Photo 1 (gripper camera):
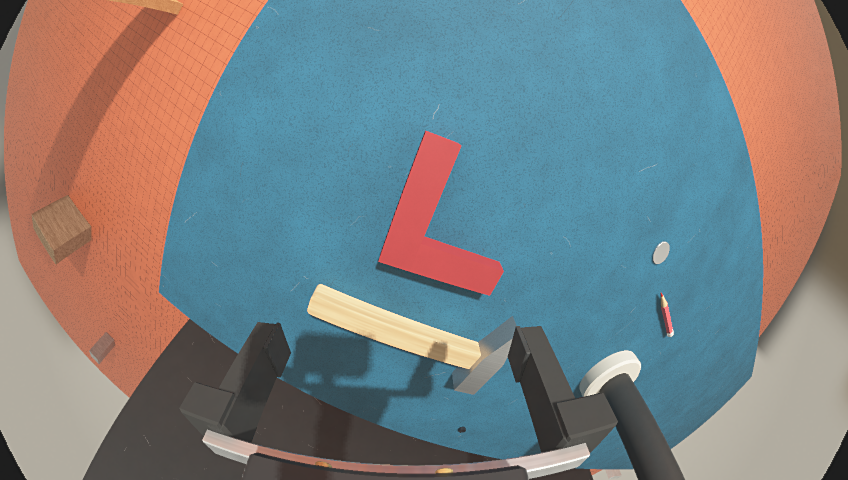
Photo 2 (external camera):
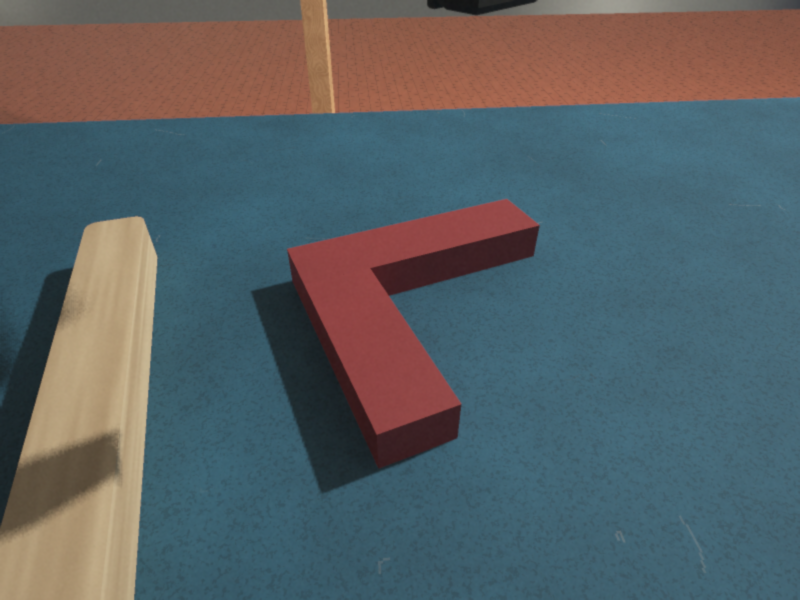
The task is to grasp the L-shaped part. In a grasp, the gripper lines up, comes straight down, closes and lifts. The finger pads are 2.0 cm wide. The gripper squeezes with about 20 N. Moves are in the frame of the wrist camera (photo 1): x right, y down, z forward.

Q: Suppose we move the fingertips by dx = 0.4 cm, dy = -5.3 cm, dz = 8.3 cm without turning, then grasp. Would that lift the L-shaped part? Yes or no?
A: Yes

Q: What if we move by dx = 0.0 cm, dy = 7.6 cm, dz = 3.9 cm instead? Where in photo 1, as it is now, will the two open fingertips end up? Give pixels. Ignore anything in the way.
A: [326, 421] and [484, 424]

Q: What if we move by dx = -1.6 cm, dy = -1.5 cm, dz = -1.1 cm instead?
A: [243, 309] and [483, 318]

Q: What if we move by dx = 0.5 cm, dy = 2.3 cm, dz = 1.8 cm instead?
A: [312, 366] and [506, 368]

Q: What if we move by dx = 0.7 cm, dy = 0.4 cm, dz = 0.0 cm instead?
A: [300, 347] and [525, 348]
